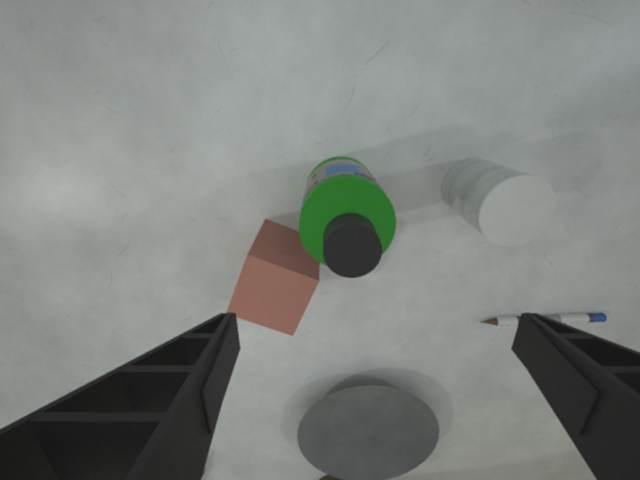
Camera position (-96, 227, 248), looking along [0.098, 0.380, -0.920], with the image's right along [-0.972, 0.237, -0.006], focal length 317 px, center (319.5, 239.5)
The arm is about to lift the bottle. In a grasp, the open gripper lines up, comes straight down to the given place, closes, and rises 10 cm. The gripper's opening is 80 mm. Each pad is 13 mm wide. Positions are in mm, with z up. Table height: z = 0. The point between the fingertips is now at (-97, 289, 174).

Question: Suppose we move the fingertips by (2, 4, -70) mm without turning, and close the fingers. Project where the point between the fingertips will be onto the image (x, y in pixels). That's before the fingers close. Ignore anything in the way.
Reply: (351, 245)

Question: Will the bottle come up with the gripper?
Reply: Yes
